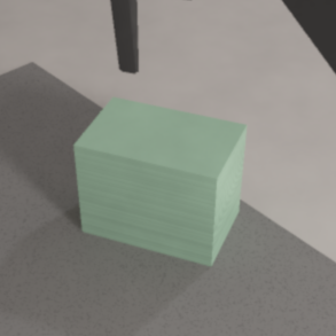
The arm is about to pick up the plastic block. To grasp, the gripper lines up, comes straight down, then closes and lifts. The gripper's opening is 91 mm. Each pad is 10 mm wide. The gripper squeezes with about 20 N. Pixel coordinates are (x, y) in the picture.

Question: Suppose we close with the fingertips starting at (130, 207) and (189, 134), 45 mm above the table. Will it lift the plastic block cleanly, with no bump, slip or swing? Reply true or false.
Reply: true
